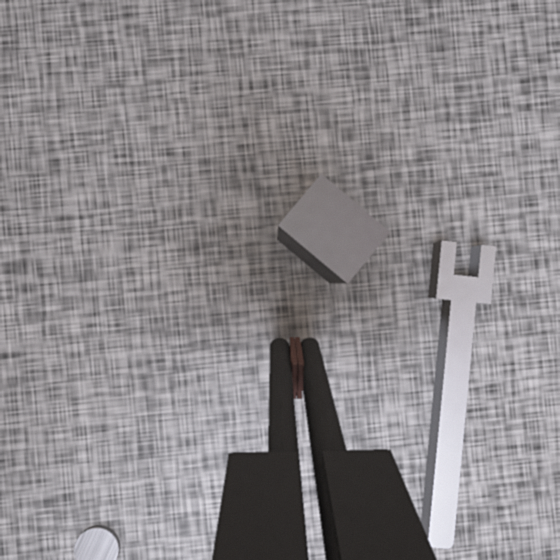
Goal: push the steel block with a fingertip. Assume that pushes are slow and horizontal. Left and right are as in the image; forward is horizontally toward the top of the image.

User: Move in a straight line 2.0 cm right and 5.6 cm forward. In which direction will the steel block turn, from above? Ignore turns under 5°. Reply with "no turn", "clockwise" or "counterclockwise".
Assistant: counterclockwise
